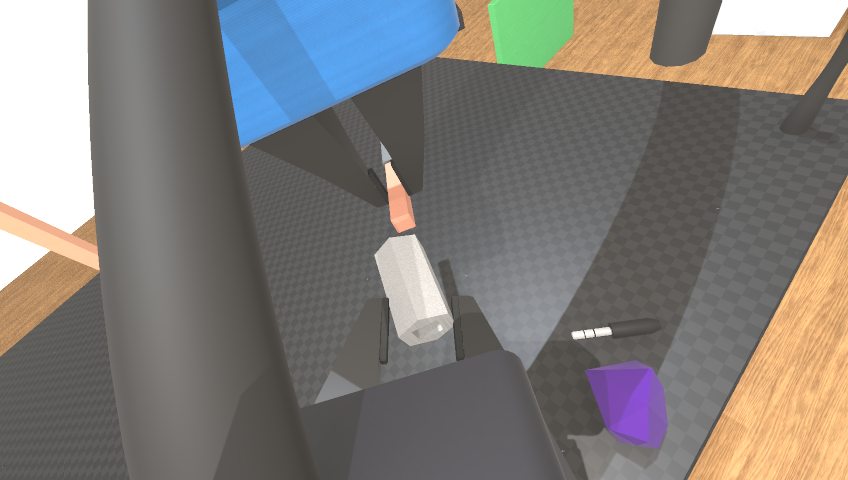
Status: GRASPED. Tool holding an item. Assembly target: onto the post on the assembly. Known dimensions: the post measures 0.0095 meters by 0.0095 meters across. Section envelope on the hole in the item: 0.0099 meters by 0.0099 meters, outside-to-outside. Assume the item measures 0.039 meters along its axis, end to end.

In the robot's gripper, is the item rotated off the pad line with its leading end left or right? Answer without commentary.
Left
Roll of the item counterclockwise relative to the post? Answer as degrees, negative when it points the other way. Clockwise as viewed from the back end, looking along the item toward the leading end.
1
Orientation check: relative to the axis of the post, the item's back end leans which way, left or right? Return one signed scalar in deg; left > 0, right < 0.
-10
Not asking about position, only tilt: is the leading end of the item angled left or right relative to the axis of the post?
Left
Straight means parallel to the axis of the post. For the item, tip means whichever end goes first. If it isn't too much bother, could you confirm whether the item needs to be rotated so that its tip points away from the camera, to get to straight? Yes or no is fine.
Yes
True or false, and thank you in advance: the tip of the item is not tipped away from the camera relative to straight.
True
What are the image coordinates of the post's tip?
(403, 225)
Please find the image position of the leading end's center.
(399, 251)
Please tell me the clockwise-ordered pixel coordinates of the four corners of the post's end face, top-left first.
(392, 223), (408, 217), (414, 228), (399, 233)
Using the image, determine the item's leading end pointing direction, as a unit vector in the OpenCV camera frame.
[-0.32, -0.72, 0.62]
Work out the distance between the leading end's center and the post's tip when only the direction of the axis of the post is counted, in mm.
17 mm
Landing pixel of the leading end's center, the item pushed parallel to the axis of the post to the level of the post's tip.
(396, 225)
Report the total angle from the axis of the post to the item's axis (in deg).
11°
